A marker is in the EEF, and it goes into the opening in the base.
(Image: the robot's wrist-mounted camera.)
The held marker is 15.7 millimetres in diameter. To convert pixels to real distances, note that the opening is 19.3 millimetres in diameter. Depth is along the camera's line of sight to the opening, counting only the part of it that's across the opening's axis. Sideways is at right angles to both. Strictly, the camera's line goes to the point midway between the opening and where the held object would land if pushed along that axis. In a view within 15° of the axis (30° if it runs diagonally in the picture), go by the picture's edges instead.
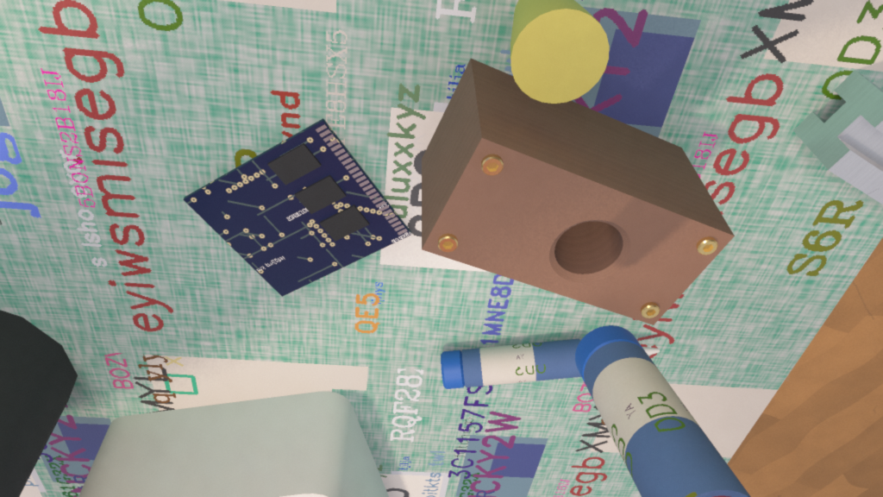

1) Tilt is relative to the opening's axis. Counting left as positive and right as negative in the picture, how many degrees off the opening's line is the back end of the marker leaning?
-9°
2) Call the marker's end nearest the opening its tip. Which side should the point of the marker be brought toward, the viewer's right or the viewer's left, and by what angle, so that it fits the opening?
The viewer's right, 9°
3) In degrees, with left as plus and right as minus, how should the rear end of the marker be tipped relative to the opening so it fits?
+9°
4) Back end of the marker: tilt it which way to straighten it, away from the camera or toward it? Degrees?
Away from the camera, 17°
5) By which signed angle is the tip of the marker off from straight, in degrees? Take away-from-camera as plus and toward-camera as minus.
+17°
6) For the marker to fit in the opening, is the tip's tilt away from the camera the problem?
Yes
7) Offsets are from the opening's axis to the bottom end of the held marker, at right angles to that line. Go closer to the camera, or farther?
Closer.
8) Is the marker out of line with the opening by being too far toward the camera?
No
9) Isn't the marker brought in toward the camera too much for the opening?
No
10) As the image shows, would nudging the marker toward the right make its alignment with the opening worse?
No
